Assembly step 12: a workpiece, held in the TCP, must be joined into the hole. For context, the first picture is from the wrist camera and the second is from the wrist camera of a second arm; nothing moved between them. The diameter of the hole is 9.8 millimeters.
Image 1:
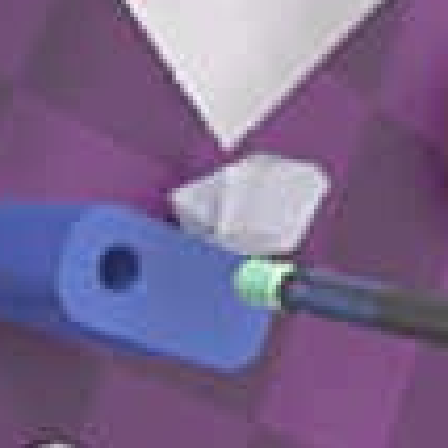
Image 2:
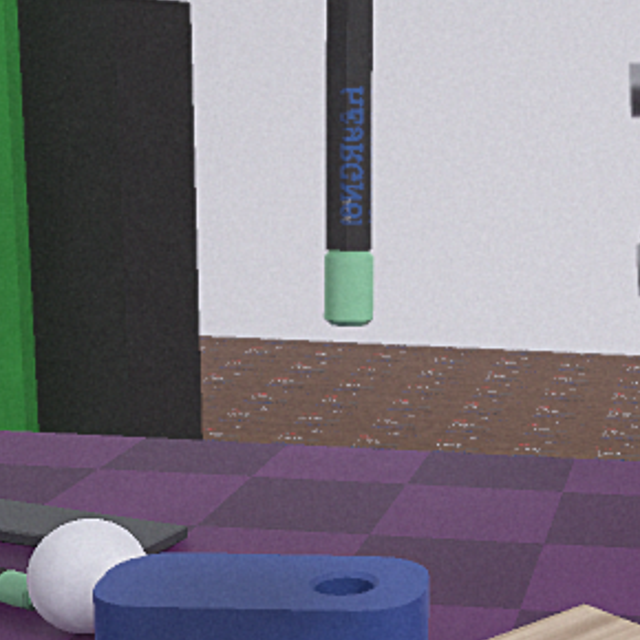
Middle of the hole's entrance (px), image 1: (122, 269)
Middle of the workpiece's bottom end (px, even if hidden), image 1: (250, 280)
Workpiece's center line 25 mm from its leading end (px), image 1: (338, 298)
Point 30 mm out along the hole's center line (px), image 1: (209, 277)
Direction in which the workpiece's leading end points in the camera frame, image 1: [-0.72, -0.10, 0.69]
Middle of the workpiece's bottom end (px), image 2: (348, 324)
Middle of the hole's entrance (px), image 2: (344, 582)
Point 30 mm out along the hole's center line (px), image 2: (343, 409)
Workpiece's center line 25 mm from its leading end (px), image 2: (349, 168)
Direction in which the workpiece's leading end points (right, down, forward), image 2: [-0.03, 0.99, 0.13]
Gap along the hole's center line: 44.1 mm
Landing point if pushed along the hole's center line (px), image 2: (350, 582)
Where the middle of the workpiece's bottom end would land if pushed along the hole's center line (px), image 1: (118, 269)
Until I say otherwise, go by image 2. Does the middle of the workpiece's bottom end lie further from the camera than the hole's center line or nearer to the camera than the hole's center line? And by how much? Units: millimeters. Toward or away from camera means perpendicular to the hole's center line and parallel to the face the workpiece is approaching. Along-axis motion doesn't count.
0.0 mm
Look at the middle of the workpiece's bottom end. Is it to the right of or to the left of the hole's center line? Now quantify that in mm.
1.0 mm right
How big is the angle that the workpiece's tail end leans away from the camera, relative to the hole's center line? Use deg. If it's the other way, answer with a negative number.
4
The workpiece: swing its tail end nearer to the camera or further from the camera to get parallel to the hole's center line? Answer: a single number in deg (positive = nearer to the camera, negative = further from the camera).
4
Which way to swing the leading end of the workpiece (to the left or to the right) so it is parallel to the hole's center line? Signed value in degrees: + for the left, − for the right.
0
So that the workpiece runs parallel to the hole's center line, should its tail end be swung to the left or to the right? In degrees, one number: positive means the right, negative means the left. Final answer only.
0
